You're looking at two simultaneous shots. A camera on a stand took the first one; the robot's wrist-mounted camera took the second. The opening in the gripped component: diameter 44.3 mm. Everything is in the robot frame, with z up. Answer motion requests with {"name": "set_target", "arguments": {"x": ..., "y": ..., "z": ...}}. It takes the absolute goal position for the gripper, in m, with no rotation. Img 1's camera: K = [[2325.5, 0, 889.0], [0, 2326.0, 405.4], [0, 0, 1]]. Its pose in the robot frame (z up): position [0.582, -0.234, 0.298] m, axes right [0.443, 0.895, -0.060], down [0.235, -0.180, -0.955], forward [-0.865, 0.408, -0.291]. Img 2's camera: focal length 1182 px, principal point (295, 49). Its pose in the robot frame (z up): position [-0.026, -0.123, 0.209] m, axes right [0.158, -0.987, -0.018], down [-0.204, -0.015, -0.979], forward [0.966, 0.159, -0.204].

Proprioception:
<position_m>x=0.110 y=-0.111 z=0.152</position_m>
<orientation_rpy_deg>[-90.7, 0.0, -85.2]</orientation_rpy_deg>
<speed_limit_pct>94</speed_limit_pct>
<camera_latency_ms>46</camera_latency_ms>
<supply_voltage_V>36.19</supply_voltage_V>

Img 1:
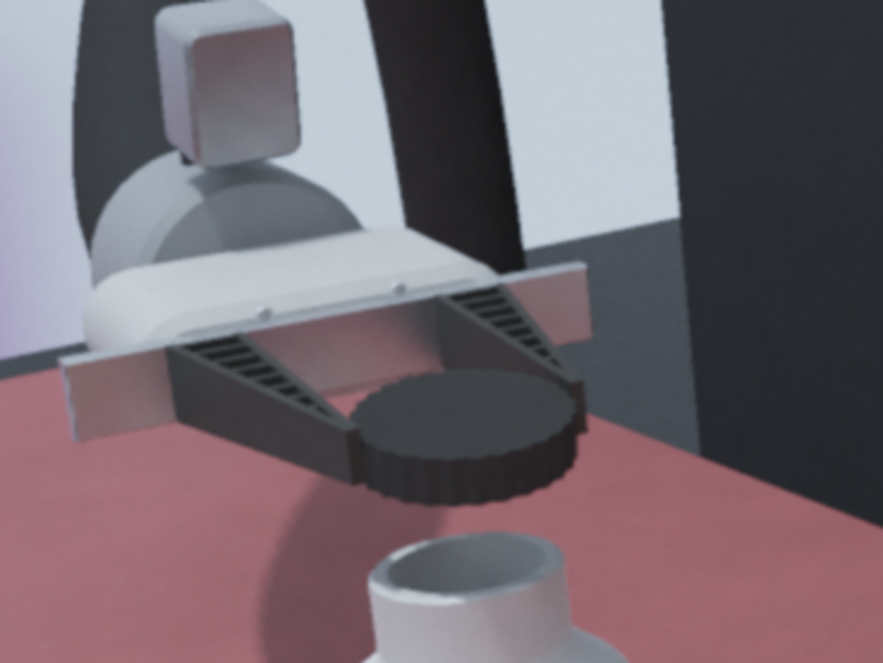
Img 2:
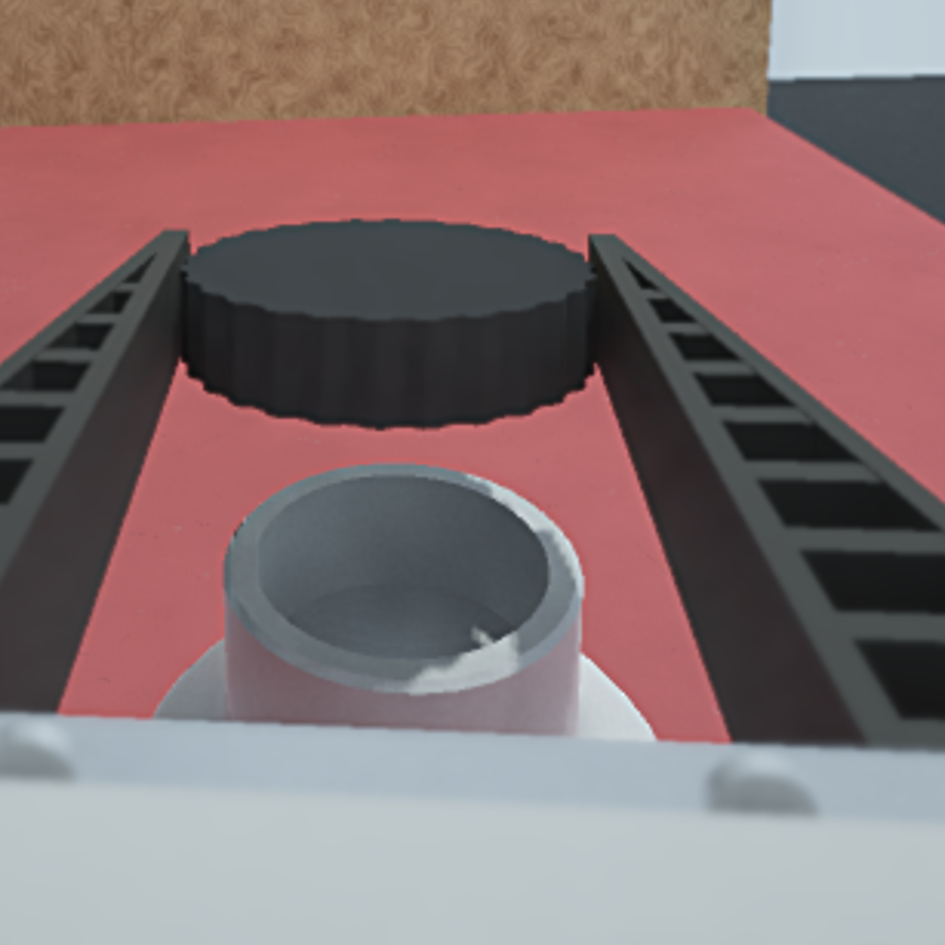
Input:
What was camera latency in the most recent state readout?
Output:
46 ms

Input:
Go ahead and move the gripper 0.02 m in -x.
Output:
{"name": "set_target", "arguments": {"x": 0.090, "y": -0.111, "z": 0.152}}
